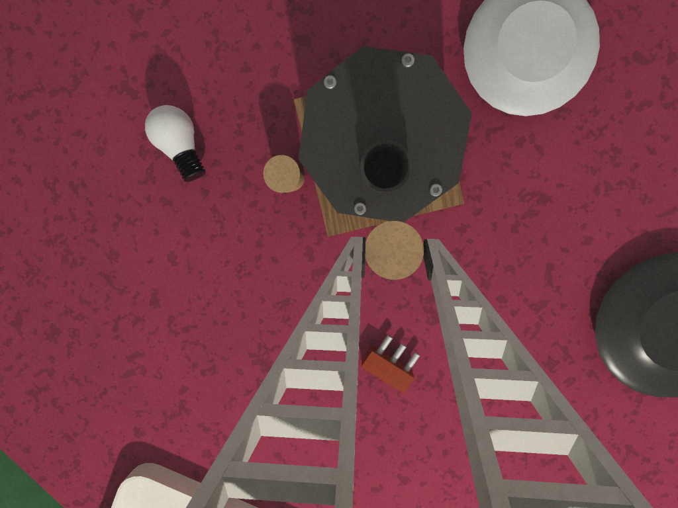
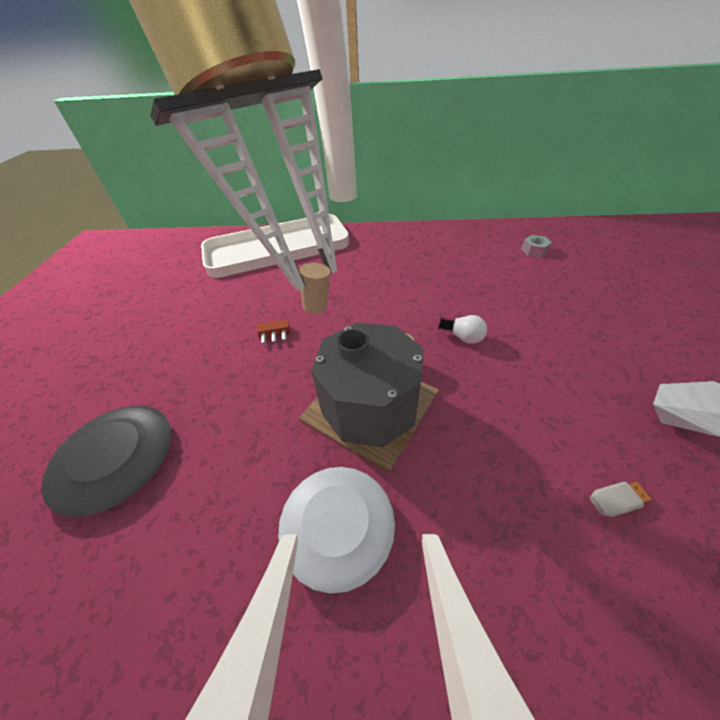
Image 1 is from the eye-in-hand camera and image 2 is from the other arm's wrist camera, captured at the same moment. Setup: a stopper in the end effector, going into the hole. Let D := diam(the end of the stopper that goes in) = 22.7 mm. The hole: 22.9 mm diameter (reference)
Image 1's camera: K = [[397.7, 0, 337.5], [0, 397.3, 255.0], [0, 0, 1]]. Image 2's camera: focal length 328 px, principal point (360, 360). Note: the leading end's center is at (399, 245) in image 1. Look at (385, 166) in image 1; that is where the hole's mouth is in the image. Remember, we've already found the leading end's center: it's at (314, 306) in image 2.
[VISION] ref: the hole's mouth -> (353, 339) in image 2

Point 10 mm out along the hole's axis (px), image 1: (386, 164)
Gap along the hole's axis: 16.4 mm
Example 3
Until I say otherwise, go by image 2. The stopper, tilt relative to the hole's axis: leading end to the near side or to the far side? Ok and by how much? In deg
Near side, 3 deg
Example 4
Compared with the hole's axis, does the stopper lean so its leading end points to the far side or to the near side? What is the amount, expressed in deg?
Near side, 3 deg
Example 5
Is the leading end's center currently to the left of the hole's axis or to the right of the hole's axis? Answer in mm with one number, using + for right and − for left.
-27.8
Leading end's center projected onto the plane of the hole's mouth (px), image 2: (317, 321)
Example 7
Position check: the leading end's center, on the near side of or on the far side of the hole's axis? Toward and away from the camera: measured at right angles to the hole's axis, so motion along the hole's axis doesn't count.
Far side
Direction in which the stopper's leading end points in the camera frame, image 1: [0.22, -0.09, 0.97]
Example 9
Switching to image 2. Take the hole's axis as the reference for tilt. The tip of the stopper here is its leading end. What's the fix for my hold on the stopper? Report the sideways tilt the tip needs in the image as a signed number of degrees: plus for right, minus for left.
9°
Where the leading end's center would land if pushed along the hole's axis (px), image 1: (397, 242)
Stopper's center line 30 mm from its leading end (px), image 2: (314, 274)
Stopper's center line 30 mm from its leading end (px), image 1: (394, 249)
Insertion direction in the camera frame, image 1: [0.07, -0.13, 0.99]
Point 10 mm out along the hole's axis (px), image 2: (352, 330)
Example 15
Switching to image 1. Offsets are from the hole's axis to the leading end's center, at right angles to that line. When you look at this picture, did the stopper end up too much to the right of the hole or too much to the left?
right
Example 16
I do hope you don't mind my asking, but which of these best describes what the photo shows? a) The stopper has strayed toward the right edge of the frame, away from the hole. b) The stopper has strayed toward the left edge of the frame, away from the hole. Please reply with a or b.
a
